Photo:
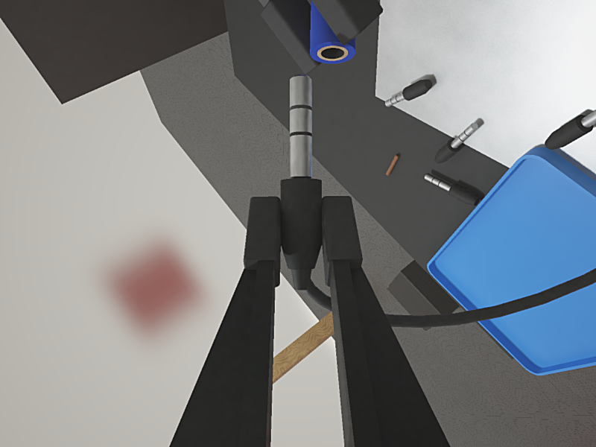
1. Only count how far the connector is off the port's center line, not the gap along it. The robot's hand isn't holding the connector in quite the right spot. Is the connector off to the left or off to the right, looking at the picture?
It's off to the left.
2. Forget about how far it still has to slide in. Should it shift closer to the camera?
No
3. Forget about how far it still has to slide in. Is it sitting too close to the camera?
Yes
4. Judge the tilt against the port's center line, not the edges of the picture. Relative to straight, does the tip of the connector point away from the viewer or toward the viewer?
toward
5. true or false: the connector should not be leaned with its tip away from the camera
false
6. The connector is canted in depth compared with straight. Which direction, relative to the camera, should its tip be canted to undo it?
Away from the camera
